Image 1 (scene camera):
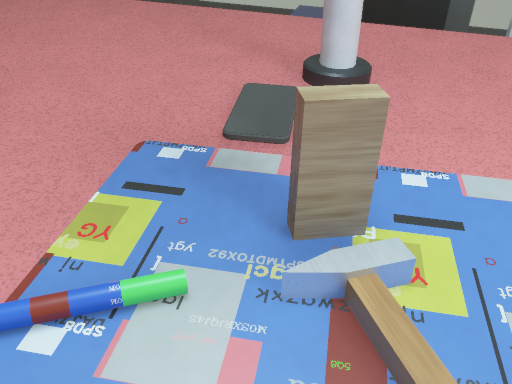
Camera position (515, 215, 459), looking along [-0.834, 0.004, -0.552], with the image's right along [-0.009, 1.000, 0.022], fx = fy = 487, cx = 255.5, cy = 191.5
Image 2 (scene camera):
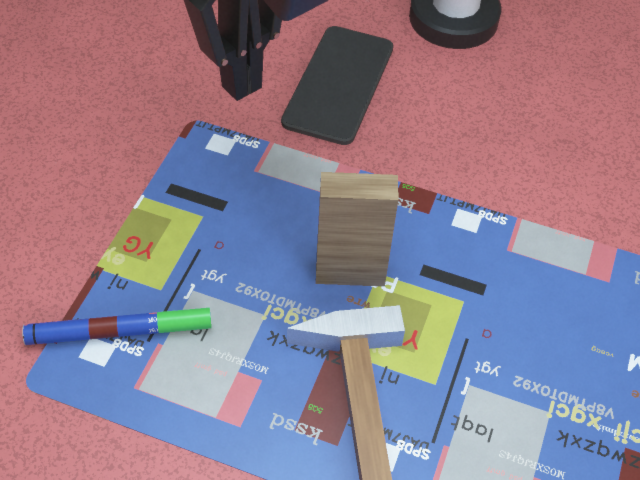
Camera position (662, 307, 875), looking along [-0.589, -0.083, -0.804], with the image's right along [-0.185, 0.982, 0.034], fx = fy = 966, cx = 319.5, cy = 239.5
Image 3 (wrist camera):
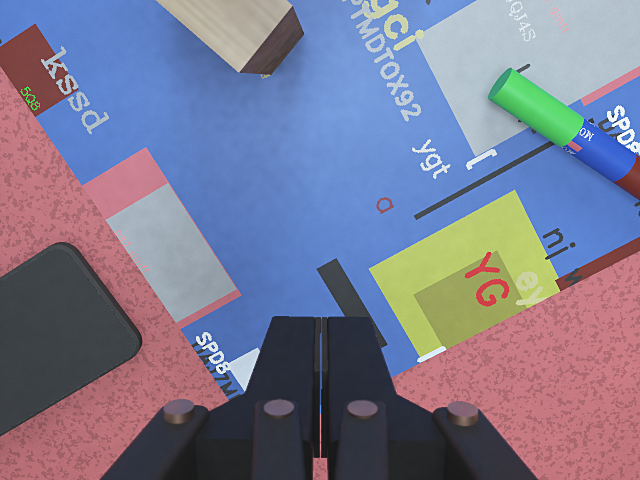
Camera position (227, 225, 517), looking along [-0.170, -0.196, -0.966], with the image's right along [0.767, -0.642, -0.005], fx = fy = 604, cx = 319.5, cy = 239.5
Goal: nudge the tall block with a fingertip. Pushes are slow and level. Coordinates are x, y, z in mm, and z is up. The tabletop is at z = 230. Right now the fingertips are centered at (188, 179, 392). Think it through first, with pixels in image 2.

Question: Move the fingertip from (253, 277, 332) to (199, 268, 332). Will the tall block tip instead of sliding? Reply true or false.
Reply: Center of mass: (354, 232)
Path: (358, 234) to (359, 174)
The push is 102 mm up, and the edge of the base is 12 mm past the center of mass.
Tipping takes table friction over about 0.1, and most tables have more.
Answer: true
